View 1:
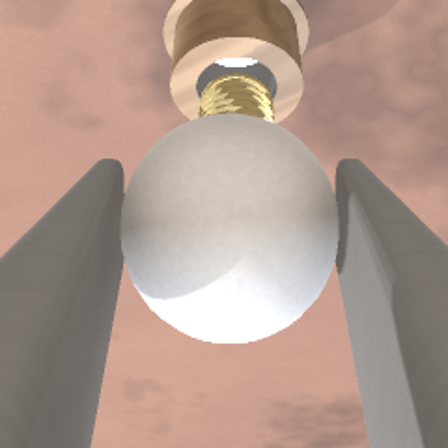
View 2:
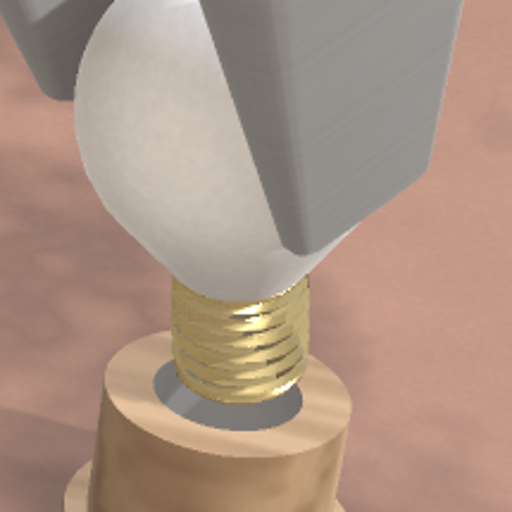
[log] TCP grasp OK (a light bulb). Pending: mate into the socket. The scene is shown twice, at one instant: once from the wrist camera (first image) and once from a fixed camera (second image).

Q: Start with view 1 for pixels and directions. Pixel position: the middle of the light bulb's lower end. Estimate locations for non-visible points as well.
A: (237, 103)
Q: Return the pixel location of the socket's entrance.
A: (236, 87)
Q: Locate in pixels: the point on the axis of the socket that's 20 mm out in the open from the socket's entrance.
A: (238, 188)
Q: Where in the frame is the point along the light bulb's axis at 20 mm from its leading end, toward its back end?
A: (232, 183)
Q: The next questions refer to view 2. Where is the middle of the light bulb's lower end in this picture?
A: (240, 363)
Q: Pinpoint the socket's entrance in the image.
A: (227, 391)
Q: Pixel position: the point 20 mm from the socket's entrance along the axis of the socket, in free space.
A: (260, 189)
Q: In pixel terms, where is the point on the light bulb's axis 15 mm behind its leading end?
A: (240, 228)
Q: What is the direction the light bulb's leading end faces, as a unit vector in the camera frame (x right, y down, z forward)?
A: [0.08, 0.73, 0.68]
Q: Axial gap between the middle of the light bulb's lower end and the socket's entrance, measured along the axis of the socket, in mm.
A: 2.5 mm
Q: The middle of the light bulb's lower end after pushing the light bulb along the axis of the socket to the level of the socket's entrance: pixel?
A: (236, 387)
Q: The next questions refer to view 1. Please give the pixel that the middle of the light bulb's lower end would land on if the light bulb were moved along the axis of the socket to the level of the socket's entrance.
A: (237, 92)
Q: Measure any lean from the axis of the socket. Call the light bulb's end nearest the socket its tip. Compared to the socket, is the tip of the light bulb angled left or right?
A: Right.
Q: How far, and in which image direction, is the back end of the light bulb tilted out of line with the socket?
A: 2° to the left
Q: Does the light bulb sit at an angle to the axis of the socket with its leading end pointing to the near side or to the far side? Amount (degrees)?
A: far side, 13 deg
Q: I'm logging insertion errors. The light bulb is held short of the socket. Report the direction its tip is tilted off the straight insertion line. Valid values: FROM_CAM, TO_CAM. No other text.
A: FROM_CAM
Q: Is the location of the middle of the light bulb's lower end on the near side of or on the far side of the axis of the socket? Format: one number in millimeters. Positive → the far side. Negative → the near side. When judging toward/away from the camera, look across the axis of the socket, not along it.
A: 1.0
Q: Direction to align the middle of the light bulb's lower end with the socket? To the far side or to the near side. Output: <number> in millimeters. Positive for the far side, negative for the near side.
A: -1.0
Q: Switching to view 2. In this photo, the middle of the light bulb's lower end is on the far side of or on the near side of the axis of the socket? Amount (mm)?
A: far side, 0.8 mm
